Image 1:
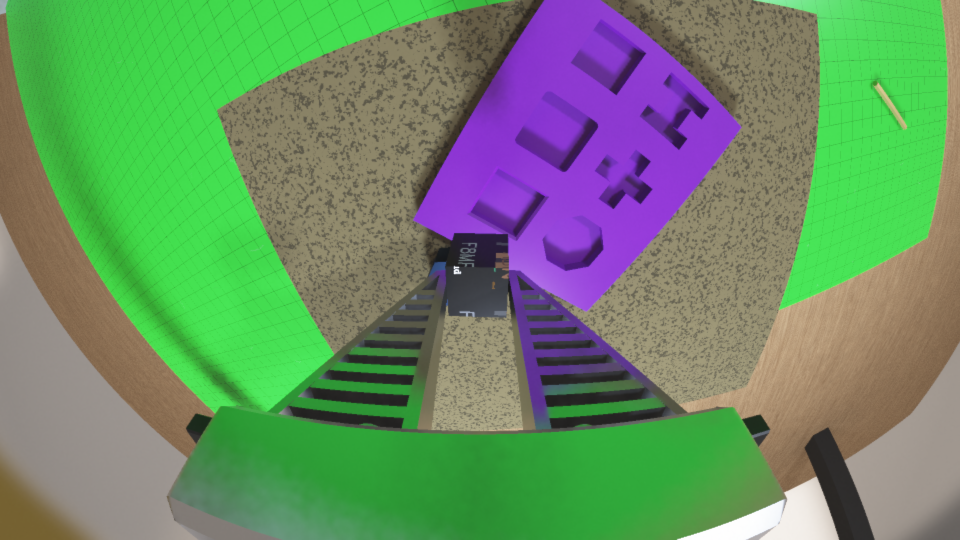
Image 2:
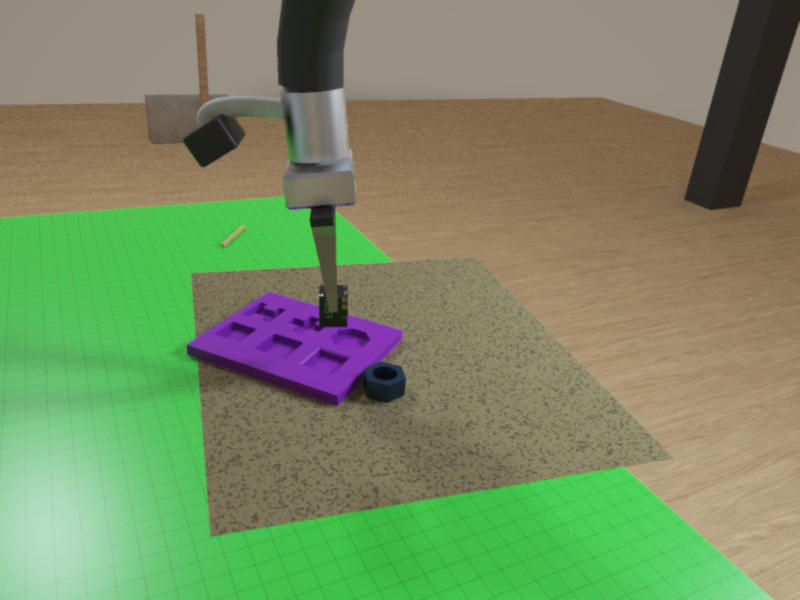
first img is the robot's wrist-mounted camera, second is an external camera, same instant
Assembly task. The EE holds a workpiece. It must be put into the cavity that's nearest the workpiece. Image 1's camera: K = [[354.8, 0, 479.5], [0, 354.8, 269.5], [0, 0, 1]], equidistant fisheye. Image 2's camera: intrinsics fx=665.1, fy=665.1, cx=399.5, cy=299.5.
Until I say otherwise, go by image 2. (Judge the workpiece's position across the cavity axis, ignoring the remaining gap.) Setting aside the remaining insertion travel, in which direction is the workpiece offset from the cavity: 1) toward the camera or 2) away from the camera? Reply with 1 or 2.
1

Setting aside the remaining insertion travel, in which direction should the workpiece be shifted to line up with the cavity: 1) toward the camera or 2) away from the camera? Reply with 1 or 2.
2

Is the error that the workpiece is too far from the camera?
No

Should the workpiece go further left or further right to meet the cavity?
left

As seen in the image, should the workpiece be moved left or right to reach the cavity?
Left

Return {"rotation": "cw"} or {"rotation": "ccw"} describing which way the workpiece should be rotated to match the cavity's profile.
{"rotation": "cw"}

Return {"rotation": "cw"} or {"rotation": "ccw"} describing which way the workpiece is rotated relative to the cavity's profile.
{"rotation": "ccw"}

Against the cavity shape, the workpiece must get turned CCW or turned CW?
CW
